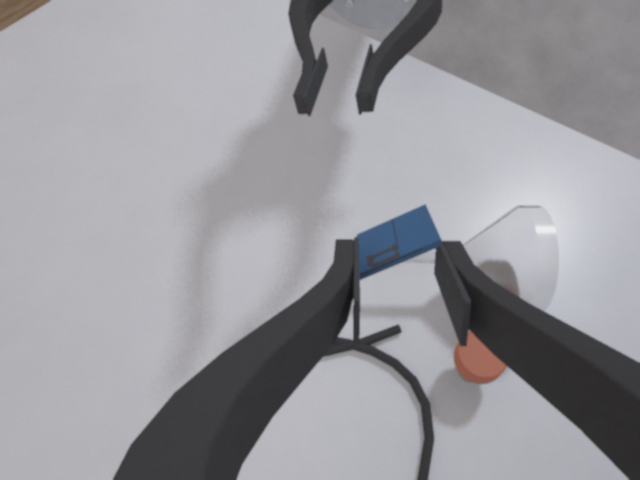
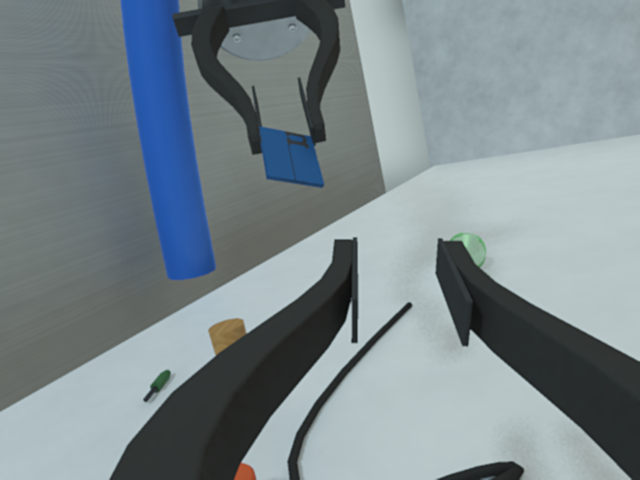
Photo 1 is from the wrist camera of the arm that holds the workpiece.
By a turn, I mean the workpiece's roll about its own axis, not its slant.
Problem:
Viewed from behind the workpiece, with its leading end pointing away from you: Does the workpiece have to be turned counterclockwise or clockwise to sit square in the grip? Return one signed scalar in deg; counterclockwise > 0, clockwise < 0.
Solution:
-26.1
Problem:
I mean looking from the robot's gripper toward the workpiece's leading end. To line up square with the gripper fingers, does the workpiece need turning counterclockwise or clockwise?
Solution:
Clockwise
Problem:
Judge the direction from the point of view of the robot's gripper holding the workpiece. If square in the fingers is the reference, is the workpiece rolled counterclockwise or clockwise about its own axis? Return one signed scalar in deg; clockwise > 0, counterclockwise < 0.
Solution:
-26.1
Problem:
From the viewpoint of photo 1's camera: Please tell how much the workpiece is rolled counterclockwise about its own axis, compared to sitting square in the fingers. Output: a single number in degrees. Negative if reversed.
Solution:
26.1
